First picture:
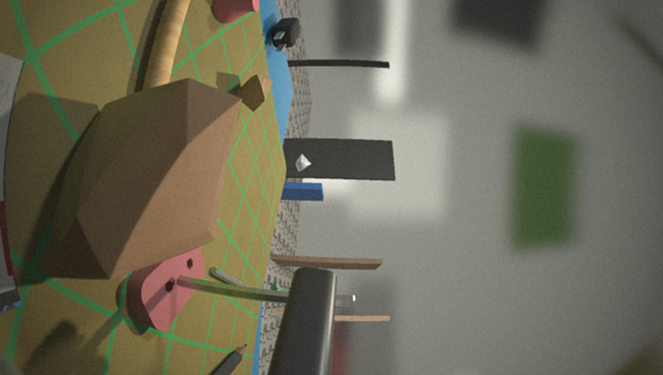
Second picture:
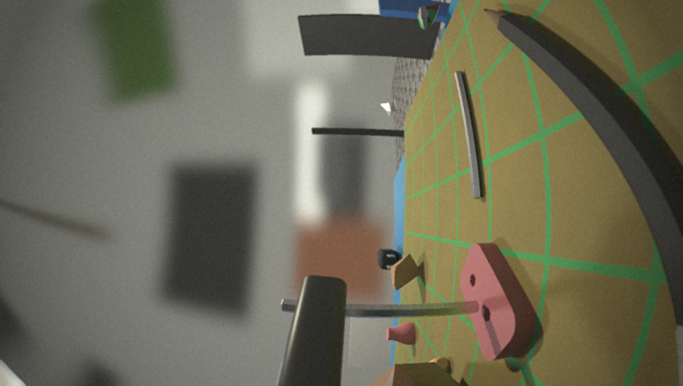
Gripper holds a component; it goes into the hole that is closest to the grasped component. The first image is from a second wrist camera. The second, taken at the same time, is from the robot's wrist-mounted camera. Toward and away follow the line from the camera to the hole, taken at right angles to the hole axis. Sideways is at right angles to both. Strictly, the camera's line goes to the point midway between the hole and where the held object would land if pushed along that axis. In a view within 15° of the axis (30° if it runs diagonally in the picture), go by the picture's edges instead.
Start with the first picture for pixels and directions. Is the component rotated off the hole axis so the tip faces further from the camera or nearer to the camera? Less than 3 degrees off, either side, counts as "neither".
neither
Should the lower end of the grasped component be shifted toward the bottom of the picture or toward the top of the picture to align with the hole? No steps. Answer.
down
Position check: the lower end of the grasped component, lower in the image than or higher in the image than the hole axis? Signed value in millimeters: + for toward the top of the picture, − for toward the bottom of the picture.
3.3
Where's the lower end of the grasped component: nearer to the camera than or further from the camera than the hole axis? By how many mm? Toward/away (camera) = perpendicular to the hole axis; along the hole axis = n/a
further, 2.8 mm
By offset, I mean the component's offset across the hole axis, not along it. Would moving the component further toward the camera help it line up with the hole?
Yes
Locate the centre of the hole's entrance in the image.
(169, 287)
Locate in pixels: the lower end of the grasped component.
(179, 280)
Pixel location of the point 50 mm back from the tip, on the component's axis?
(307, 299)
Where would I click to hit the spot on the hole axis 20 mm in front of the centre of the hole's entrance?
(213, 297)
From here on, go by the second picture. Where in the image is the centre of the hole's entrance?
(486, 314)
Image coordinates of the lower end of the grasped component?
(476, 306)
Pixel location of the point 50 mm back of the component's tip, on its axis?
(328, 309)
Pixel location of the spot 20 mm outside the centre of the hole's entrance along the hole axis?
(431, 319)
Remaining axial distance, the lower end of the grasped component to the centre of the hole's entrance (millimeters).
2.3 mm
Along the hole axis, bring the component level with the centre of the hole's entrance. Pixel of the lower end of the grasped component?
(482, 306)
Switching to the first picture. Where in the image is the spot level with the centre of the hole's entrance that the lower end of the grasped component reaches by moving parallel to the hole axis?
(174, 279)
